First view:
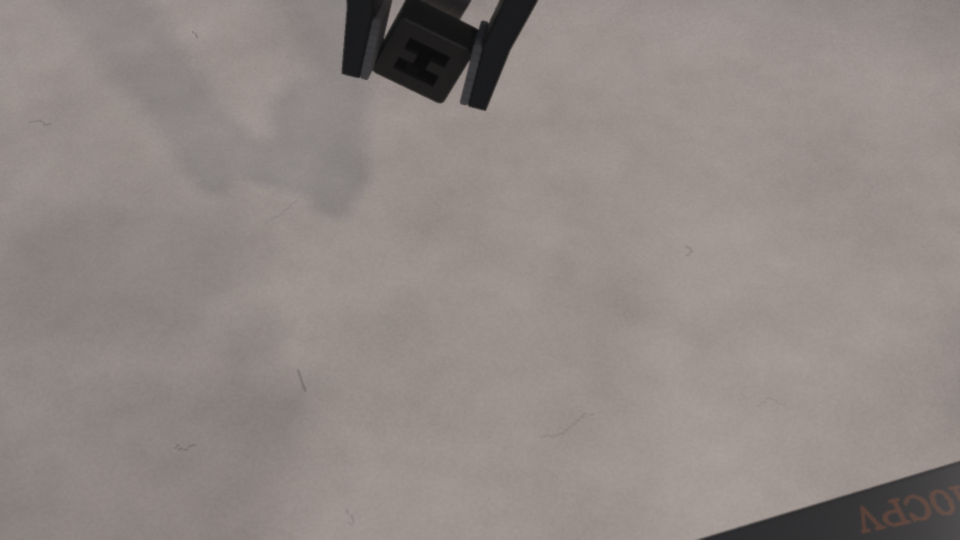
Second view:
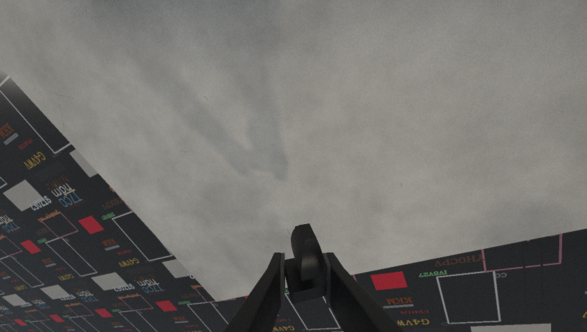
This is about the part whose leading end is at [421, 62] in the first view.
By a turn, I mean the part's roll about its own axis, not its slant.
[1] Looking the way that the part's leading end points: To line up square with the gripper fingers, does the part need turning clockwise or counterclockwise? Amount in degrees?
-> Clockwise, 14 degrees
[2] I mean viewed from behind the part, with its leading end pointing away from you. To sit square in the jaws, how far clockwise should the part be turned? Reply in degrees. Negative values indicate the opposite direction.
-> 14
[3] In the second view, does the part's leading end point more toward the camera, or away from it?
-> Away
